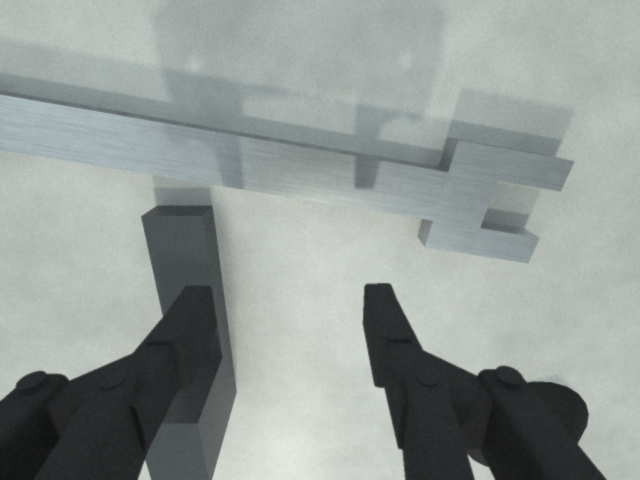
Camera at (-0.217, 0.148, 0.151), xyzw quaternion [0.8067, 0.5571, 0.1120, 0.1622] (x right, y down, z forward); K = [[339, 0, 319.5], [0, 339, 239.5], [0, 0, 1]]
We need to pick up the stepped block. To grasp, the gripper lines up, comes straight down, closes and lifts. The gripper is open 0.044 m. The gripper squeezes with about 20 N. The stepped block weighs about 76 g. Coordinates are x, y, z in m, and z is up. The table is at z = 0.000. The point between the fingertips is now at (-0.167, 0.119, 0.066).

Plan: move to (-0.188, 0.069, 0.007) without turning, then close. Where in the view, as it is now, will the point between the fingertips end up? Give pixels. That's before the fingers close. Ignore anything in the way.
(180, 229)

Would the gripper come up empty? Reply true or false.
false
